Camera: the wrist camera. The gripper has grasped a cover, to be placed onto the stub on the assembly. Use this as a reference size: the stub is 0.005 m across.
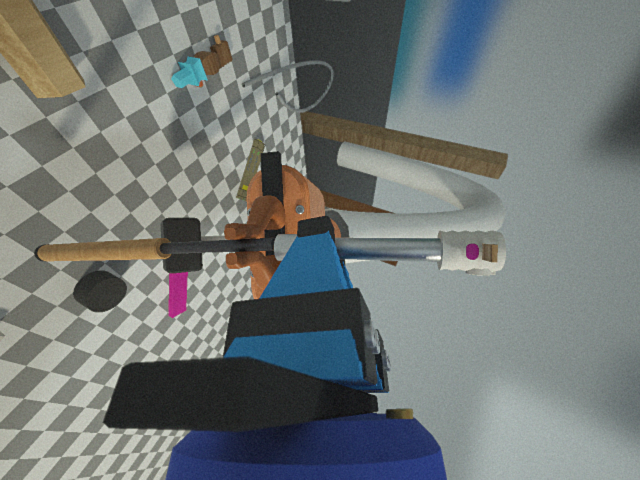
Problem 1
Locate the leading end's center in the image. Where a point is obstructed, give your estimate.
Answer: [279, 247]
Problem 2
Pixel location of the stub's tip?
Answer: [274, 244]
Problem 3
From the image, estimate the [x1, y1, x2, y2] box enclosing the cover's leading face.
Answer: [273, 233, 284, 260]
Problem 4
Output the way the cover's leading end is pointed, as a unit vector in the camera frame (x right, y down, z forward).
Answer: [-0.96, -0.01, 0.28]
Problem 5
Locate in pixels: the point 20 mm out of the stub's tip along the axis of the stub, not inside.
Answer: [324, 242]
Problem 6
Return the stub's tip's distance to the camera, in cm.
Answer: 10.2 cm
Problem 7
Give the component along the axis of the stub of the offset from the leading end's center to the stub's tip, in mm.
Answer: 2.7 mm
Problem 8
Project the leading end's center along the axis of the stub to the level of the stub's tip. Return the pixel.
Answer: [272, 247]
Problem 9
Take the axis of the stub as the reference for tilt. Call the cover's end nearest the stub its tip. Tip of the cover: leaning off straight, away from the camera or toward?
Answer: Toward
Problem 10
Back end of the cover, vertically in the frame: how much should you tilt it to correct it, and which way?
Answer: 2.7°, up
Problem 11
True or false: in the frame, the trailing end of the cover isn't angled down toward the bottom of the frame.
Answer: False
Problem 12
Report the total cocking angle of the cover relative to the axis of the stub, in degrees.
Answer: 5.4°
